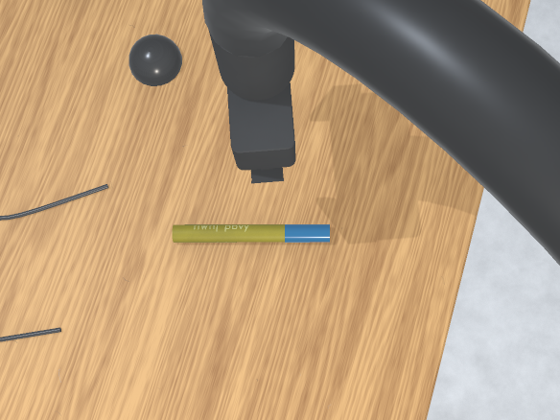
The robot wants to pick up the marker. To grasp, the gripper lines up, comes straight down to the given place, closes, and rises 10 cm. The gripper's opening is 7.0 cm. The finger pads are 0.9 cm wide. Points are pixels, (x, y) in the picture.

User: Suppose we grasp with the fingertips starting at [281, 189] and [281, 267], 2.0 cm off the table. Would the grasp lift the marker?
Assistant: No.
